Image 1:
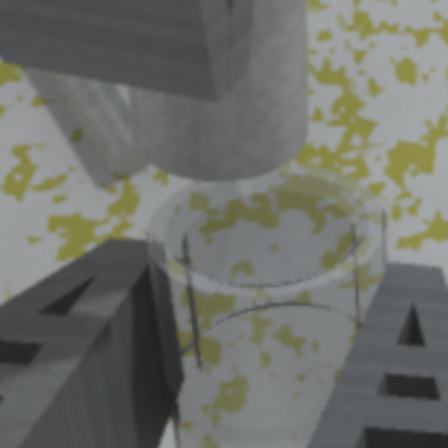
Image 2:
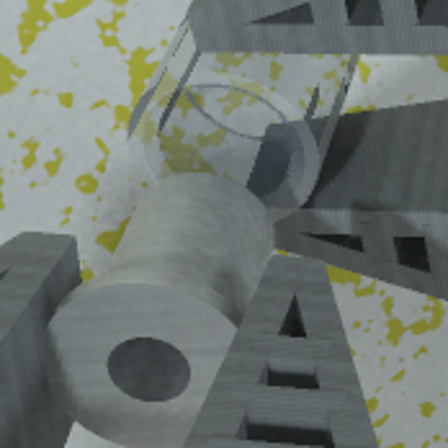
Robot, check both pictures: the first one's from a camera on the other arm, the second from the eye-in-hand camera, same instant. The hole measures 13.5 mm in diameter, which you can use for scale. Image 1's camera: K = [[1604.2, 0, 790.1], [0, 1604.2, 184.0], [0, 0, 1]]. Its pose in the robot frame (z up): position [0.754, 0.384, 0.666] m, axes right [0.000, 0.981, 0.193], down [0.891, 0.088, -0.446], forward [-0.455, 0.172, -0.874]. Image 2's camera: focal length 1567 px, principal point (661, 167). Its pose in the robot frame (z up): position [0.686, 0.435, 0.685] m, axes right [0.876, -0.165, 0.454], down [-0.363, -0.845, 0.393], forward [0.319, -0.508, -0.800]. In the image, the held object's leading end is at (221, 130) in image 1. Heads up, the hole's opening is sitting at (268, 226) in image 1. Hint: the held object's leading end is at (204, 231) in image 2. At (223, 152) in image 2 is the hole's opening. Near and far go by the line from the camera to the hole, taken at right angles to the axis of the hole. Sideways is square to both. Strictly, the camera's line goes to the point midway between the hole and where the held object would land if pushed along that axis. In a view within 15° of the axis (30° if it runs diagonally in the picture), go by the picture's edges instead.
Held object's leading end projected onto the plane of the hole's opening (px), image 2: (227, 178)
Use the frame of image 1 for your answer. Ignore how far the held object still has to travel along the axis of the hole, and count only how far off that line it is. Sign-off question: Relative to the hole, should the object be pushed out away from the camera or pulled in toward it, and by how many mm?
In toward the camera, 1.4 mm
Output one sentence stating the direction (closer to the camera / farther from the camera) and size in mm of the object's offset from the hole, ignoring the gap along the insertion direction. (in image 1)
The object is 1.4 mm farther from the camera.
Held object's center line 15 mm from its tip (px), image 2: (166, 325)
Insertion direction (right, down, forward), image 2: [0.02, -0.57, 0.82]
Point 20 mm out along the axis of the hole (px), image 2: (166, 281)
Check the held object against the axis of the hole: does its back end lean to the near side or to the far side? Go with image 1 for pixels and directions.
Near side
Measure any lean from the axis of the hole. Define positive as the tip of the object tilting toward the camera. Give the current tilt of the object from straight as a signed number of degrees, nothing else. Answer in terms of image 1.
-5
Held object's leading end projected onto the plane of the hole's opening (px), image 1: (230, 219)
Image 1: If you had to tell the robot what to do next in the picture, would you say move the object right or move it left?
I'd say move it right.
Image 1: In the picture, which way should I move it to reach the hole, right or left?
right
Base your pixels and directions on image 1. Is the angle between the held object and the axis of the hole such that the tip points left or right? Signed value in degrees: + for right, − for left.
-3
